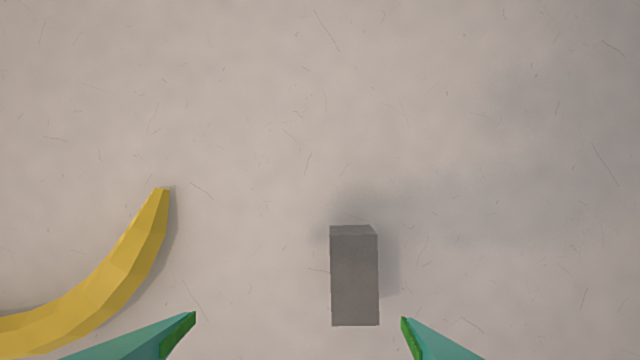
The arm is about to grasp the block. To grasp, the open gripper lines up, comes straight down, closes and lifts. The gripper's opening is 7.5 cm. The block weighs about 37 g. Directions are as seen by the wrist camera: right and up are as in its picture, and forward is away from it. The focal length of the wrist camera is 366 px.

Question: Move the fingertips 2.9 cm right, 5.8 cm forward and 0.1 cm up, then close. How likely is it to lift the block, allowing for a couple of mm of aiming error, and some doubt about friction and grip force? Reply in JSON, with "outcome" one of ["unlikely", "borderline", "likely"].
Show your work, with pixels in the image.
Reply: Open fingertips: (288, 273) and (431, 276)
Their height above the table: 2.9 cm
Way in: clear.
The fingers overlap it by 0.7 cm from their tips.
Width at the pads: 2.3 cm
Once gripped, the pads press on it head-on.
Weight: about 37 g
Center of mass: (352, 271), 0.1 cm horizontally from the middle of where it's gripped
The pads can hold that.
Answer: {"outcome": "likely"}

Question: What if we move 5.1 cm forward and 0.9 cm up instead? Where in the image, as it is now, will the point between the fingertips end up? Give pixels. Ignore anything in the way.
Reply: (303, 263)

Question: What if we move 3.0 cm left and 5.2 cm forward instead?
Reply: (244, 280)

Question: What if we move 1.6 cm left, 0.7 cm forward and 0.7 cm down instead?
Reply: (257, 330)

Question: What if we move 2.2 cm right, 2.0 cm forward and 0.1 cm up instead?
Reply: (352, 298)

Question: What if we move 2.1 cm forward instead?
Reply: (300, 300)

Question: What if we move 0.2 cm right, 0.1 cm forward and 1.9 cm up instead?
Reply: (302, 266)

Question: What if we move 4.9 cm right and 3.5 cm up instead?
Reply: (430, 225)

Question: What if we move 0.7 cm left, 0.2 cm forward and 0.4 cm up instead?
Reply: (279, 306)
